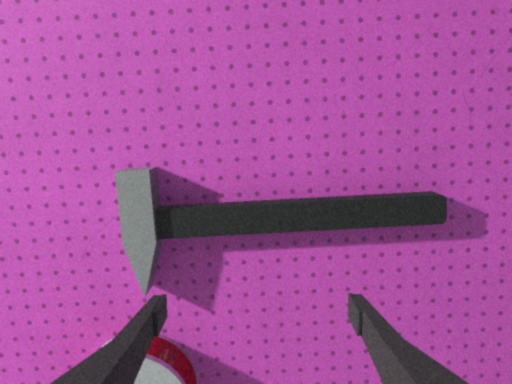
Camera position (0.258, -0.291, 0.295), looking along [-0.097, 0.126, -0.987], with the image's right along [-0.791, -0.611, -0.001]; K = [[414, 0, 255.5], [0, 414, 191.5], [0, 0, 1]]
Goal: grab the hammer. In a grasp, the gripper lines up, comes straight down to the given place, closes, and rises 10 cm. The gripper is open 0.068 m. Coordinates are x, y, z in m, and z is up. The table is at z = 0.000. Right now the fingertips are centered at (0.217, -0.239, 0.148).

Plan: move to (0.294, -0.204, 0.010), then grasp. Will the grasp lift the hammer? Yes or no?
Yes

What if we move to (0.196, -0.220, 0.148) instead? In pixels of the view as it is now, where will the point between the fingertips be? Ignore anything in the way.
(270, 372)

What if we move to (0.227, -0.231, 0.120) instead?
(228, 278)

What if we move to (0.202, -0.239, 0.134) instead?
(285, 311)

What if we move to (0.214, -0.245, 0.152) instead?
(274, 302)
